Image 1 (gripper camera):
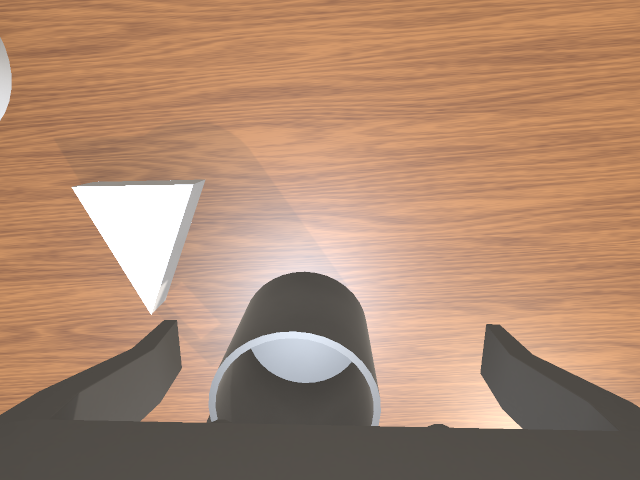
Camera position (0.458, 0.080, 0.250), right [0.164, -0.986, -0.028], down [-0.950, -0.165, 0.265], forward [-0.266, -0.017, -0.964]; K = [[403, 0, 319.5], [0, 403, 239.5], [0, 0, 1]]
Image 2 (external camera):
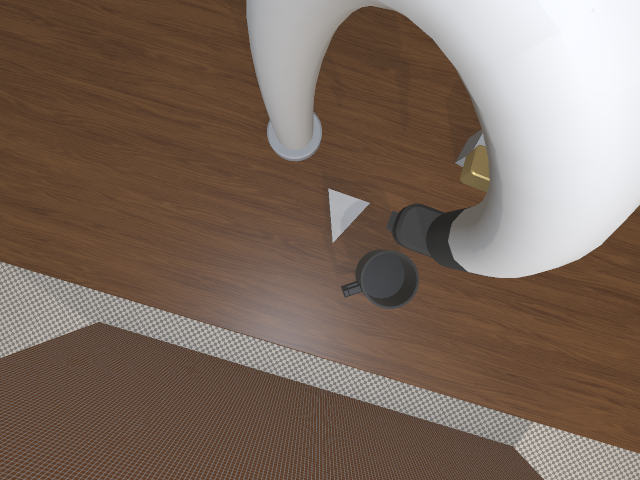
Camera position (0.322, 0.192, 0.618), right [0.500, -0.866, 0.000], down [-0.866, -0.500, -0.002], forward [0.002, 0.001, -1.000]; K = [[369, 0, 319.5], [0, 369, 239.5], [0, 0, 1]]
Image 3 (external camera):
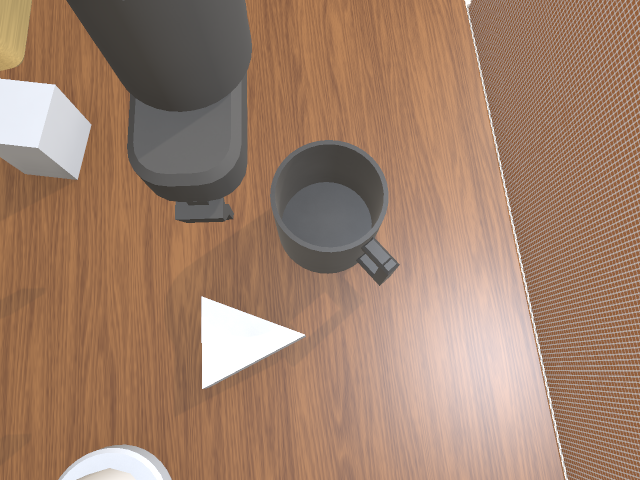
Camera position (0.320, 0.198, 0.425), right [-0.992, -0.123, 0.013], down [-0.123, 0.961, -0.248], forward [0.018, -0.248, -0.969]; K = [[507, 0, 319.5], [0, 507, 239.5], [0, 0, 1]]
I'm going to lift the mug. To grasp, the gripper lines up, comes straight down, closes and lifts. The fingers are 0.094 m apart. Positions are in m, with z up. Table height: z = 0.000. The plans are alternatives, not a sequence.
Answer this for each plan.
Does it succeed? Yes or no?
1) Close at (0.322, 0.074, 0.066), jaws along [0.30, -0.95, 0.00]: Yes
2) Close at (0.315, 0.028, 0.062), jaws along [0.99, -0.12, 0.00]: No
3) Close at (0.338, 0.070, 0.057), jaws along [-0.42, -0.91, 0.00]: Yes
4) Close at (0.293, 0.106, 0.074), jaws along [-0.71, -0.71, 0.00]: No
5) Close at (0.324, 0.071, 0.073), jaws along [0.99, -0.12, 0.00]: Yes
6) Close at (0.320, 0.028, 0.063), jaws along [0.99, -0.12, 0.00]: No
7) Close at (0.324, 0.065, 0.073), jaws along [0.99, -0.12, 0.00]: Yes
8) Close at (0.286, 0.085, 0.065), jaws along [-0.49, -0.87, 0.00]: Yes
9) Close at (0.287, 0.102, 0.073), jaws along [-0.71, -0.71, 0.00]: No
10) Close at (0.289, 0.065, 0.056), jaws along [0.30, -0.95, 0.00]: No
